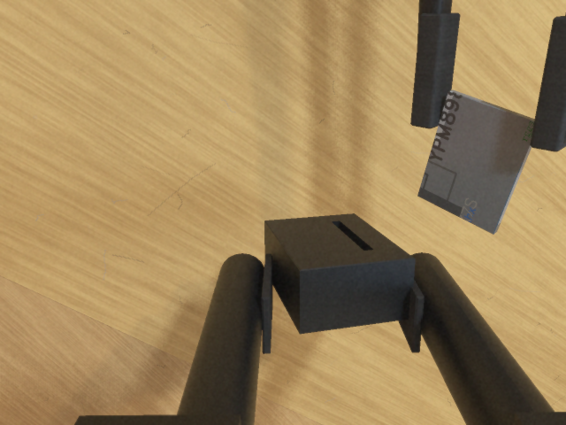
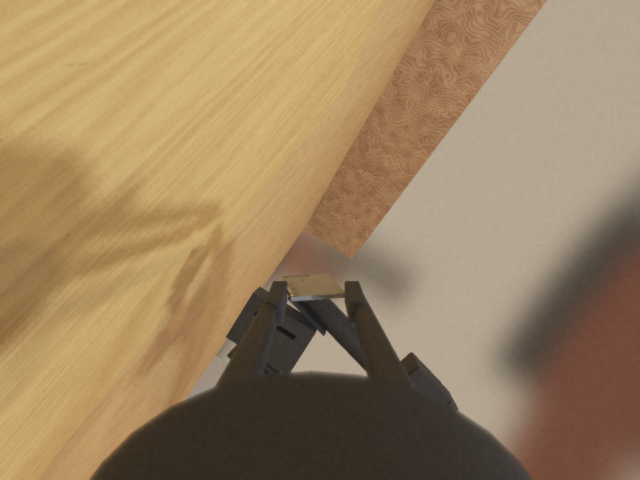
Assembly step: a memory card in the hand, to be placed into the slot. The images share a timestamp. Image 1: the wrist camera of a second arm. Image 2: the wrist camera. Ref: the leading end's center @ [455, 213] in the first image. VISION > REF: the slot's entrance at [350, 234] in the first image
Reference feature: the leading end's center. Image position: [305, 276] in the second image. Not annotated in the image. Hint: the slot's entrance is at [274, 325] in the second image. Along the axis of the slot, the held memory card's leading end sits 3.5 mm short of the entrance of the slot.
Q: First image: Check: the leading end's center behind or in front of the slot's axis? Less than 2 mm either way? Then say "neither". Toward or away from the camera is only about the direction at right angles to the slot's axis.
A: behind

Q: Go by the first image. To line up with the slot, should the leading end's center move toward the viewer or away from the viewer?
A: toward

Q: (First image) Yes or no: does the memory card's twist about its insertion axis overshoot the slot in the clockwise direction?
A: No

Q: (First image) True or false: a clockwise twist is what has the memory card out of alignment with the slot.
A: False

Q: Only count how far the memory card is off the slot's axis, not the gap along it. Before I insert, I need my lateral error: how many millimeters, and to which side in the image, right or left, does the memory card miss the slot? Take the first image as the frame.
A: 27.6 mm, right

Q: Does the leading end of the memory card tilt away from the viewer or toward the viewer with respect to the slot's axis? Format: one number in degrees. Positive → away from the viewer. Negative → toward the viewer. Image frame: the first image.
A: +14

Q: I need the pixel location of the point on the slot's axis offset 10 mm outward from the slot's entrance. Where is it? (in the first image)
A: [352, 198]

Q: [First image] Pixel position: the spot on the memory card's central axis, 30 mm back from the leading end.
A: [490, 112]

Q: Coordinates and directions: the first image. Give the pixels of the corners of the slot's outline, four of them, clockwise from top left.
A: [331, 221], [339, 220], [374, 249], [363, 250]

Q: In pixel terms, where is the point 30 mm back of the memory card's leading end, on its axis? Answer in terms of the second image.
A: [317, 295]

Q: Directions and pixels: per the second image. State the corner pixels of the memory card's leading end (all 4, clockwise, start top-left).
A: [281, 275], [328, 273], [328, 277], [282, 280]

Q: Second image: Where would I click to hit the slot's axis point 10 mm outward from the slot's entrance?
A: [271, 331]

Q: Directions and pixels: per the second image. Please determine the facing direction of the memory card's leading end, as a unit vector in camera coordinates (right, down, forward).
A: [-0.20, -0.16, 0.97]

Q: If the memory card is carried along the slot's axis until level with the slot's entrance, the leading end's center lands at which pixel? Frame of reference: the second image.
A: [306, 275]

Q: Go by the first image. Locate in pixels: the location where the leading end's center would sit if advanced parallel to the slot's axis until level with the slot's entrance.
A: [454, 225]

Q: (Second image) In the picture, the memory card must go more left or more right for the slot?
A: More left

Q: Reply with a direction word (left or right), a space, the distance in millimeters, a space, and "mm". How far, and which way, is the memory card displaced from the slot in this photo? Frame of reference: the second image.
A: right 16.5 mm
